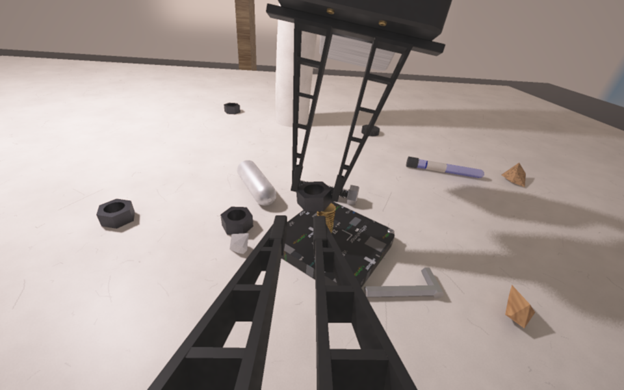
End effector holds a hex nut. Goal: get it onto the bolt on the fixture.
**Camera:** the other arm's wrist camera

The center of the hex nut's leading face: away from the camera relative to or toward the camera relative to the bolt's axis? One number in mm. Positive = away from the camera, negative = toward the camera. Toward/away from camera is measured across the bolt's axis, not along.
1.3

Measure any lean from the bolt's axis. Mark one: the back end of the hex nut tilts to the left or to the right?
left

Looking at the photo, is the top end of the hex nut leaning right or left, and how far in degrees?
Left, 6.4°

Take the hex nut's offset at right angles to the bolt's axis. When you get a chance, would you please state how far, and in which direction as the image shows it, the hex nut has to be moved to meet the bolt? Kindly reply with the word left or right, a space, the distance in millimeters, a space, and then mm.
right 10.7 mm

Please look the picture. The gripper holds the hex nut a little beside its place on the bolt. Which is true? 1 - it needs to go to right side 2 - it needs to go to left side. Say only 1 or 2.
1

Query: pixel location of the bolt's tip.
(326, 206)

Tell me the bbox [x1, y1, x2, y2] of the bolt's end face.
[318, 201, 335, 212]

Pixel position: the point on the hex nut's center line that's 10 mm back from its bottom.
(314, 193)

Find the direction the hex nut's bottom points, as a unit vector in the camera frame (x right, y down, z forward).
[0.04, 0.84, 0.54]

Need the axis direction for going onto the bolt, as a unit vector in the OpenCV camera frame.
[-0.07, 0.82, 0.56]

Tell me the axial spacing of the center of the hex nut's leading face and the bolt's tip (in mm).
1.7

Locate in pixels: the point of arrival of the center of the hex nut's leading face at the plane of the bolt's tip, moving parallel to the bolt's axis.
(314, 204)
